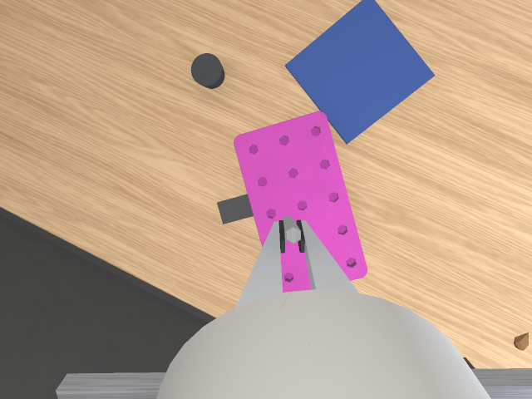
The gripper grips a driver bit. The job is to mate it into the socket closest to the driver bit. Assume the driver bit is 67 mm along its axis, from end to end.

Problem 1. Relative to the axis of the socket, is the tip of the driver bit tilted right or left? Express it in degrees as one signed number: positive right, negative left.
-5.7

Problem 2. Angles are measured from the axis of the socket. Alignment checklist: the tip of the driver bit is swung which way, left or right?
left

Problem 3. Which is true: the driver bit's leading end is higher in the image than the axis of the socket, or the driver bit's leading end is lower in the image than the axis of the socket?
lower

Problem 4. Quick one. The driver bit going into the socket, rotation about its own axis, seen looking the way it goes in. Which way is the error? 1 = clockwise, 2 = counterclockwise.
1

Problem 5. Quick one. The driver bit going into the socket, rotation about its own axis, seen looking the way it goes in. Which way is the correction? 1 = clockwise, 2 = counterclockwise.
2
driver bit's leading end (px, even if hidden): [287, 221]
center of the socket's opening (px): [301, 205]
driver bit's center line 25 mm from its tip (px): [289, 225]
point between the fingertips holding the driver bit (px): [289, 225]
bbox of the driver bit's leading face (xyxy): [282, 216, 292, 226]
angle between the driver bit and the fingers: 17.4°

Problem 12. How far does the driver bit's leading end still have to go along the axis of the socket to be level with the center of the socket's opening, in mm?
Unclear when looking along the axis: about 75 to 106 mm. A side view would help.
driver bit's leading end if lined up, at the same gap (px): [299, 215]
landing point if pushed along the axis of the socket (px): [293, 209]
